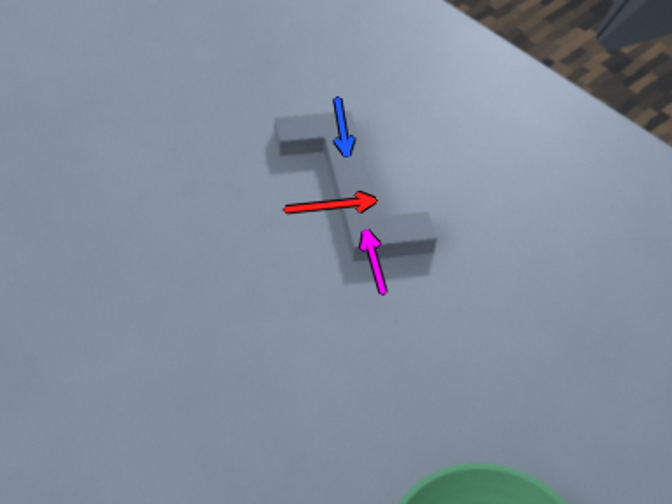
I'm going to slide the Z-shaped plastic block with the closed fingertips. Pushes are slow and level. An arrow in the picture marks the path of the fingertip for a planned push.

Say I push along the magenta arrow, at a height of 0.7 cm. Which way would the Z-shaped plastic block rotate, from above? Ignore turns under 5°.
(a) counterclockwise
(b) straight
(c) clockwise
b
